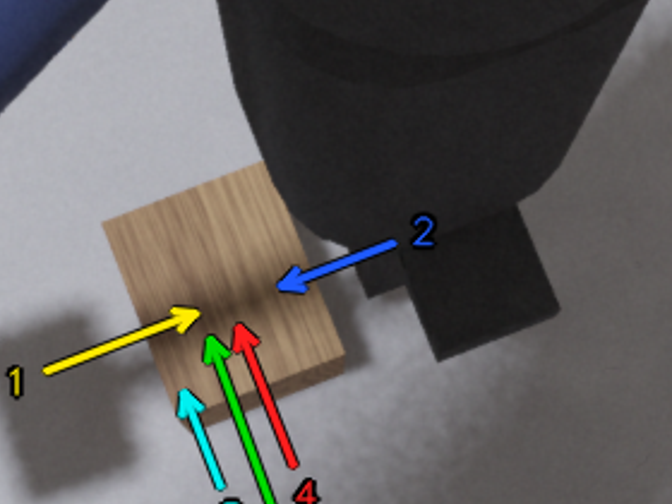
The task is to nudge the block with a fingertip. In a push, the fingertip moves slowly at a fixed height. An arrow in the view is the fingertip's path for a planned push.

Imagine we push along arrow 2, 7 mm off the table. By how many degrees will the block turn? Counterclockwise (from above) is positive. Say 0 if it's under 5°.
0

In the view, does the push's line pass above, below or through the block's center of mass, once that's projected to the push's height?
Through it

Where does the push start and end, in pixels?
From [393, 243] to [282, 286]
